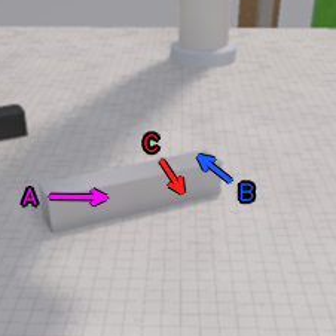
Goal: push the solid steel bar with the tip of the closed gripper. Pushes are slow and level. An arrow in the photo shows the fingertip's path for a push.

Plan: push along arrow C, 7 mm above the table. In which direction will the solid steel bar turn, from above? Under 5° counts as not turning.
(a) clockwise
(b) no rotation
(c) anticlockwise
a
